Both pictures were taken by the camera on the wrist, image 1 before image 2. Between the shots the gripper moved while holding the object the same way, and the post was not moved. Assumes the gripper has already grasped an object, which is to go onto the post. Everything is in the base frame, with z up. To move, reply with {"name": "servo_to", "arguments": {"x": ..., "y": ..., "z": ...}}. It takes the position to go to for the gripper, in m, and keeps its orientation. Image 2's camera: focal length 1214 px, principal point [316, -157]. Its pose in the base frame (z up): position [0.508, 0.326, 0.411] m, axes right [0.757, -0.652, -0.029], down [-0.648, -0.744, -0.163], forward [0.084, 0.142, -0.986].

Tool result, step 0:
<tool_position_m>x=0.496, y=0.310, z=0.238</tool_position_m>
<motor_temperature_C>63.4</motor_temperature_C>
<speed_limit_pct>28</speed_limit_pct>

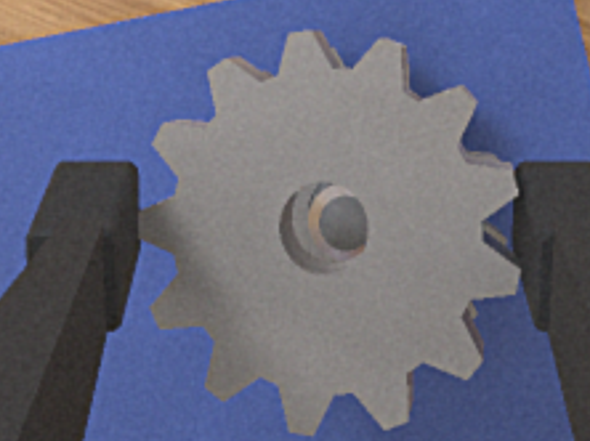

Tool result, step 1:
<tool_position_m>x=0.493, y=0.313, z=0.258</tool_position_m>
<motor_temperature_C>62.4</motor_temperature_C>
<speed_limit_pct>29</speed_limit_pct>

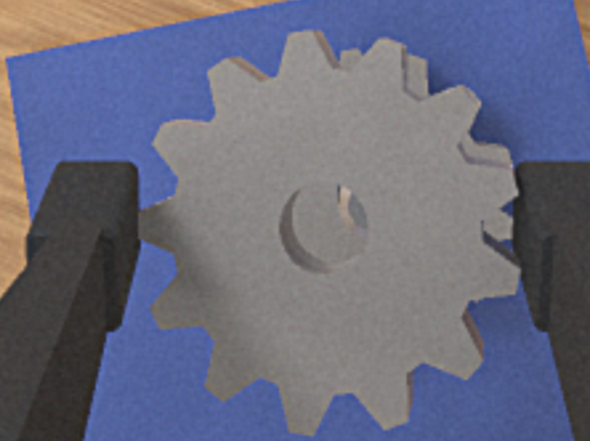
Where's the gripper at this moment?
x=0.493, y=0.313, z=0.258

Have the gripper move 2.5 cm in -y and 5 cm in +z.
{"name": "servo_to", "arguments": {"x": 0.493, "y": 0.288, "z": 0.308}}

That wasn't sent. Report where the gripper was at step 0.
x=0.496, y=0.310, z=0.238

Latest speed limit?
29%
